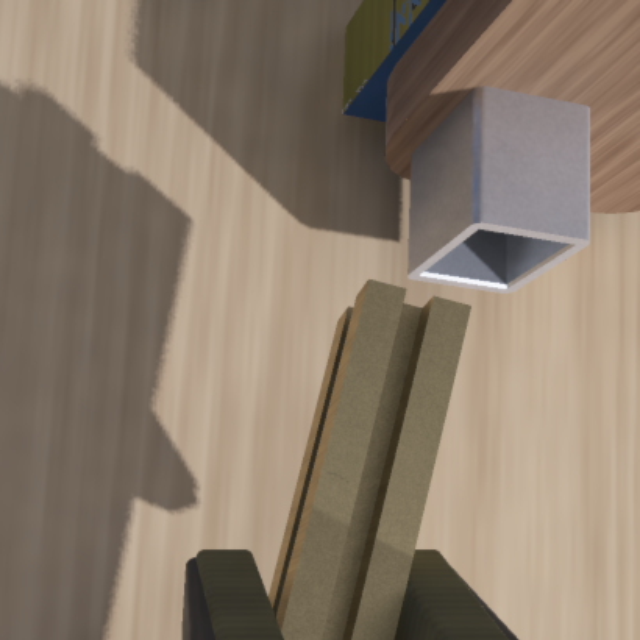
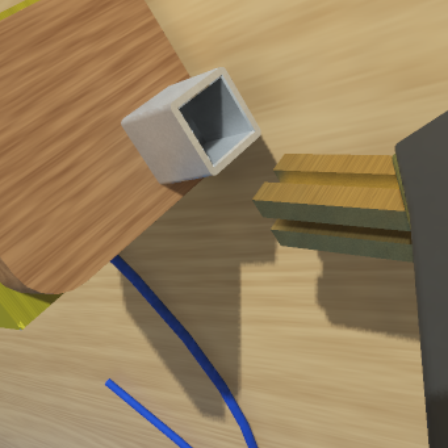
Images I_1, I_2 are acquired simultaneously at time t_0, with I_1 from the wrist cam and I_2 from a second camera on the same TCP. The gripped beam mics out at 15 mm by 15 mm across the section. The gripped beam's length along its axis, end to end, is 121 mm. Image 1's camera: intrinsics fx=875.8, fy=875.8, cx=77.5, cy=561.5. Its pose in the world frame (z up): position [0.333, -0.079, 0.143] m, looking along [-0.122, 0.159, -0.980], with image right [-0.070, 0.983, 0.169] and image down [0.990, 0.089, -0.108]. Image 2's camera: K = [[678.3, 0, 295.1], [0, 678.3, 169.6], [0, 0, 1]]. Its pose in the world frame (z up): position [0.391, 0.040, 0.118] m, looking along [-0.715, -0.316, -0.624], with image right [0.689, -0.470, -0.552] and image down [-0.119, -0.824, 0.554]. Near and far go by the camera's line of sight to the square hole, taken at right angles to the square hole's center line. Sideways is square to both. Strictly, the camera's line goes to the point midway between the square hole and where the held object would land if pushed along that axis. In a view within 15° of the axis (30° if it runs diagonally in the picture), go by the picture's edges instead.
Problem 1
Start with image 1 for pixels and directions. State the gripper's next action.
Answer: Tilt the gripped beam's back end 11° to the right and 5° further from the camera, pivoting on its leading end. Roll it 10° clockwise, as seen from its back end. Move the gripped beam 13.4 mm to the right and 16.9 mm further from the camera. Then guide it straight in.

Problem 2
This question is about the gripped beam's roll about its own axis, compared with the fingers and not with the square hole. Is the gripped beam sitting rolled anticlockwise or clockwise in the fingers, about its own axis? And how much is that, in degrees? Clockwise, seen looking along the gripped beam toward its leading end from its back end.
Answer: 0°

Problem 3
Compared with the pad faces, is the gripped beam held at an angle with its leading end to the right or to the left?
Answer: Right

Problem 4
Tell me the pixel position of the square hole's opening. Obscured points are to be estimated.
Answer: (493, 260)

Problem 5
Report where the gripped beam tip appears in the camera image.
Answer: (400, 313)

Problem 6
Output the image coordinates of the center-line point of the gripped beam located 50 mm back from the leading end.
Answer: (323, 633)

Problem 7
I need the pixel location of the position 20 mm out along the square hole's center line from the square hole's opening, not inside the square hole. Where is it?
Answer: (492, 378)

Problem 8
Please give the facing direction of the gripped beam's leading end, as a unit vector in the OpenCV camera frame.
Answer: [0.27, -0.96, 0.12]

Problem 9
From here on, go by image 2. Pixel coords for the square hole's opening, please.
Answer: (218, 120)

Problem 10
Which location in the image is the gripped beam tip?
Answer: (282, 199)

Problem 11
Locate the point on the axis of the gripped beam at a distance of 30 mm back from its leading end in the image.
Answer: (397, 207)

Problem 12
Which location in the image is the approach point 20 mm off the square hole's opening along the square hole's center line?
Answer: (273, 104)

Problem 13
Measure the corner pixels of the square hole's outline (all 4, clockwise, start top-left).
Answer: (179, 108), (222, 76), (253, 130), (214, 164)

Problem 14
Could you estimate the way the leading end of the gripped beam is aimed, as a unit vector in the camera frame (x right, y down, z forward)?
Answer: [-0.79, -0.03, 0.62]

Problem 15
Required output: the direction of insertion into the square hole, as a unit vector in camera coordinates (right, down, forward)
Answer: [-0.69, 0.12, 0.72]

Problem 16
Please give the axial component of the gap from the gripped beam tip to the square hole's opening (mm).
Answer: 14.8 mm

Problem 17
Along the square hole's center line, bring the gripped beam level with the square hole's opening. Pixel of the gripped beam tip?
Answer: (241, 205)

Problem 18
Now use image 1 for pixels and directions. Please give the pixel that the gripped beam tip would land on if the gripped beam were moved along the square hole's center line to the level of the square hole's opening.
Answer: (403, 220)
